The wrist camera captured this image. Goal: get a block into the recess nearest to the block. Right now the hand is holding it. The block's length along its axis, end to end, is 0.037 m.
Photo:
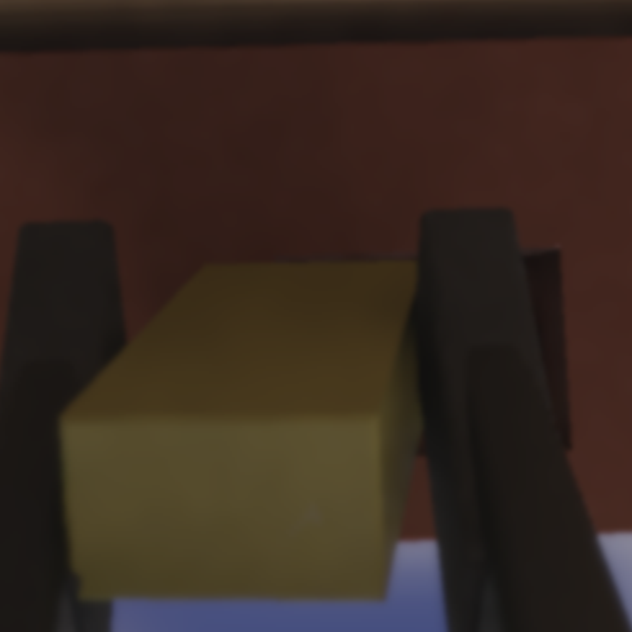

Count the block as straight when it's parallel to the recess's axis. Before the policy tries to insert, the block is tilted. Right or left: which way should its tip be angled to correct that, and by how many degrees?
Left, 10 degrees
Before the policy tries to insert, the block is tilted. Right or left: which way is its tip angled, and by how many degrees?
Right, 10 degrees
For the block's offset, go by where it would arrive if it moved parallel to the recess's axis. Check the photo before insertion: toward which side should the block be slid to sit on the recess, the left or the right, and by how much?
The right, 8 mm
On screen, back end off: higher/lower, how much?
Lower, 15°
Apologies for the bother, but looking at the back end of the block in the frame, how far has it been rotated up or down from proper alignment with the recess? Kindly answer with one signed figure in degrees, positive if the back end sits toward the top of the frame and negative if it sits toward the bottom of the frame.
-15°
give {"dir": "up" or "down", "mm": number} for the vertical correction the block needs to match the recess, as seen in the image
{"dir": "down", "mm": 2}
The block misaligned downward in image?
No
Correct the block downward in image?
Yes
